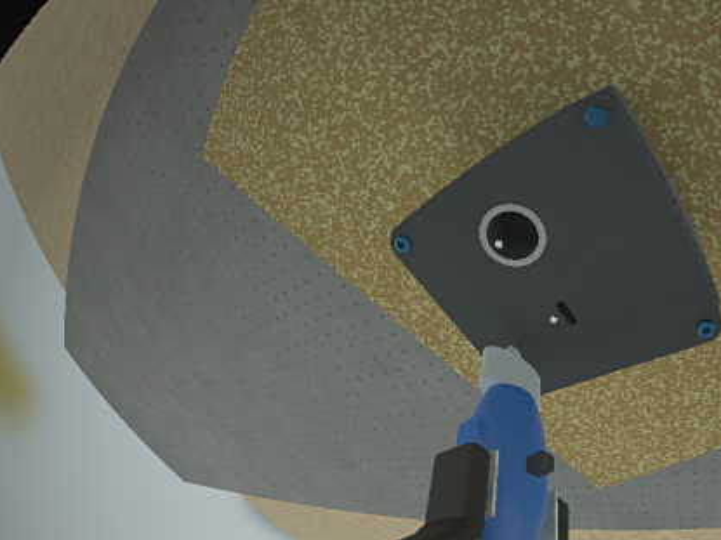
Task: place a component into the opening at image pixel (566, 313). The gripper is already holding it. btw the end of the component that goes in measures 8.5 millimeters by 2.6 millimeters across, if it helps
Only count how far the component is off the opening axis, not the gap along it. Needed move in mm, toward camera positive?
18 mm
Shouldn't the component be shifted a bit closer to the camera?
Yes
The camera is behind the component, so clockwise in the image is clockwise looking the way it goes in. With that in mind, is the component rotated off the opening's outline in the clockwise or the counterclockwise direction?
It's rotated off in the counterclockwise direction.
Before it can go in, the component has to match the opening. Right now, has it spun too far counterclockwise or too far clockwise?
counterclockwise
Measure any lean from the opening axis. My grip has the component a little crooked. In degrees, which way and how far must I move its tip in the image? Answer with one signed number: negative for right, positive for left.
-13°
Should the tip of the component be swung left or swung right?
It should be swung right.
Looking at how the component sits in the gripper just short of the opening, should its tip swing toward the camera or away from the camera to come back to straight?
Its tip should swing 2° away from the camera.
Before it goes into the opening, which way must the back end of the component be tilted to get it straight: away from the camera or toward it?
The back end must be tilted 2° toward the camera.
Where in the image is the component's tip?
(514, 349)
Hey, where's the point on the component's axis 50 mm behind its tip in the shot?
(504, 495)
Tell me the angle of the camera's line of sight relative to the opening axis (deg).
34°
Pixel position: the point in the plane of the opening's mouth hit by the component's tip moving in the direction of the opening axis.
(515, 345)
